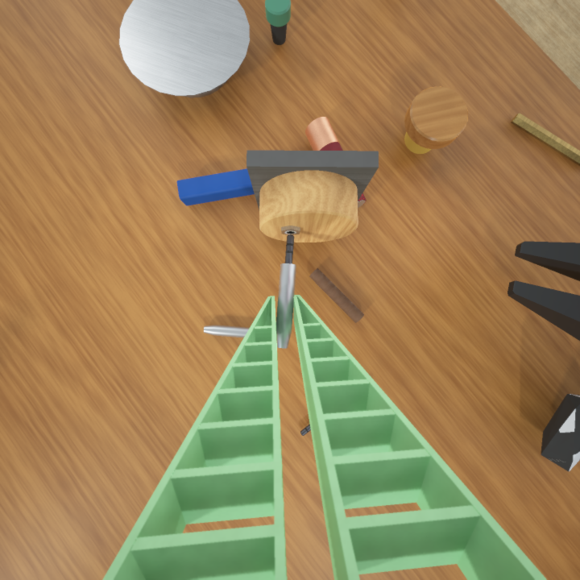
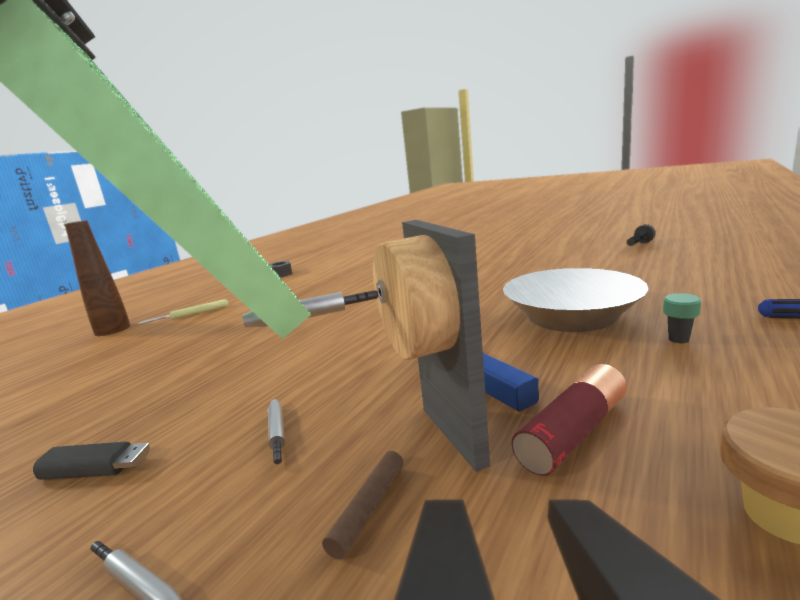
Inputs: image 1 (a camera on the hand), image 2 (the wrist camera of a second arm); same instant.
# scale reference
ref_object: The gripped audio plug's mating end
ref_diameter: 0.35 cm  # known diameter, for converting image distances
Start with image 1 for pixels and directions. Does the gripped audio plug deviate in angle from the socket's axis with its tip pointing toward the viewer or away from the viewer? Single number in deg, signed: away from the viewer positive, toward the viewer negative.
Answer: 0

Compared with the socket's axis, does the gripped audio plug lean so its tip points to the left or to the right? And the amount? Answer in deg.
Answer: right, 4 degrees
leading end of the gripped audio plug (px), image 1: (290, 235)
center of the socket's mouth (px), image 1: (290, 232)
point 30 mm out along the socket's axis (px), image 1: (290, 297)
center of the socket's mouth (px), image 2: (380, 292)
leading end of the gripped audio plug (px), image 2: (377, 294)
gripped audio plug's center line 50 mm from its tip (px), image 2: (248, 320)
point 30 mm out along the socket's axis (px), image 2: (305, 308)
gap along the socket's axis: 1.2 mm
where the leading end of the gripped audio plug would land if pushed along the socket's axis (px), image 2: (380, 293)
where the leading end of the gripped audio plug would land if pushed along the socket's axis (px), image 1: (290, 232)

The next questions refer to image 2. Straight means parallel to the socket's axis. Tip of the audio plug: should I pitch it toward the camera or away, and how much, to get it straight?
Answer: Away, 4°
